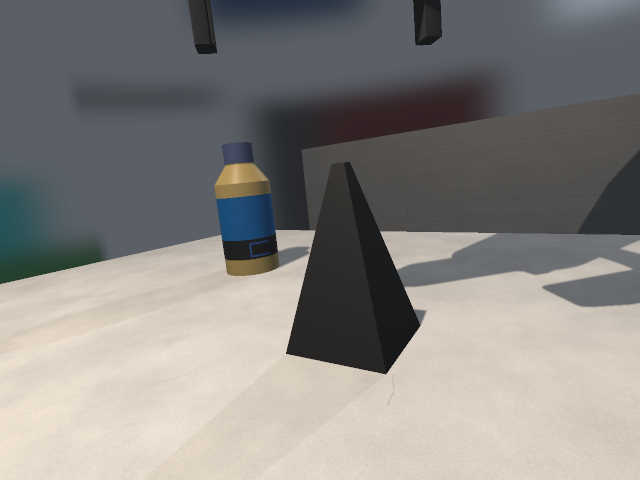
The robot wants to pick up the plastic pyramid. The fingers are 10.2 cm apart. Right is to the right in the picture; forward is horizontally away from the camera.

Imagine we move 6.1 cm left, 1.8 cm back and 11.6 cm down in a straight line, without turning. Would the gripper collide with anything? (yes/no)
yes
